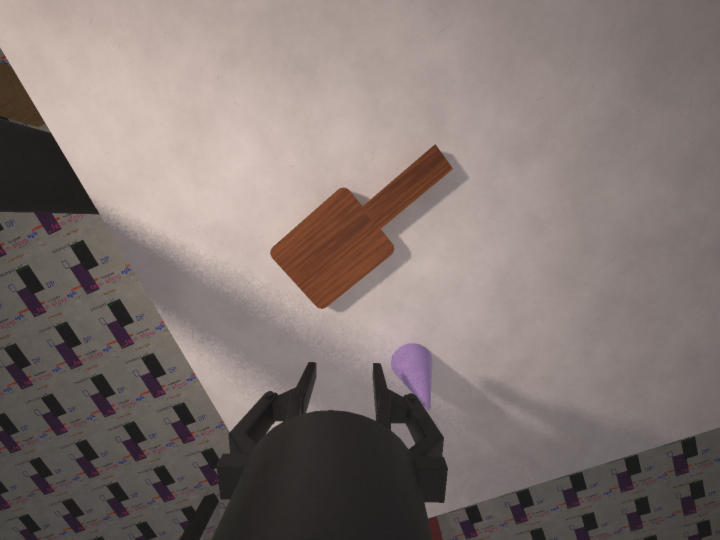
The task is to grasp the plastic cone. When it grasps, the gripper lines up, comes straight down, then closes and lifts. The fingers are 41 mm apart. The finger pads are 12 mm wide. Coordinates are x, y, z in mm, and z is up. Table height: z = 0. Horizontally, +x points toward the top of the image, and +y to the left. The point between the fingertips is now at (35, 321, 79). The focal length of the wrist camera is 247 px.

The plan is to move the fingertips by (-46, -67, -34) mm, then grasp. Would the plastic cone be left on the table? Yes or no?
No
